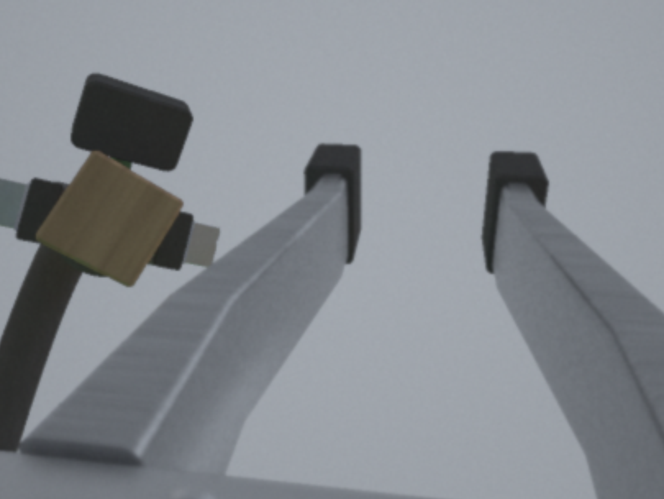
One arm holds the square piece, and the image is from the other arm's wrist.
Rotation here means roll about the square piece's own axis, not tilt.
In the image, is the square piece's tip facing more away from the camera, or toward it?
Toward
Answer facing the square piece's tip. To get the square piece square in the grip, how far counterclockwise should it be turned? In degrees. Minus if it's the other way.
17
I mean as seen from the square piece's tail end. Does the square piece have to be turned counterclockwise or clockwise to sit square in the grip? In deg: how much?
17° clockwise
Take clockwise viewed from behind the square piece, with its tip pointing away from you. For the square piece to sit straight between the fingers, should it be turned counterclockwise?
No
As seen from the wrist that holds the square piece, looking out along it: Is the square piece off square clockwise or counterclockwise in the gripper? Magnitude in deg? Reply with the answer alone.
17° counterclockwise
